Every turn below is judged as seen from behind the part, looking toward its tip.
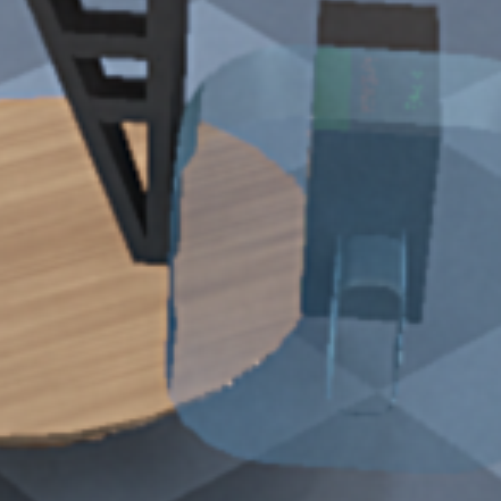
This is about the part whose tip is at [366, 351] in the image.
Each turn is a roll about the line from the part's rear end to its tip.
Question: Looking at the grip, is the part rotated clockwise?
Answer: no
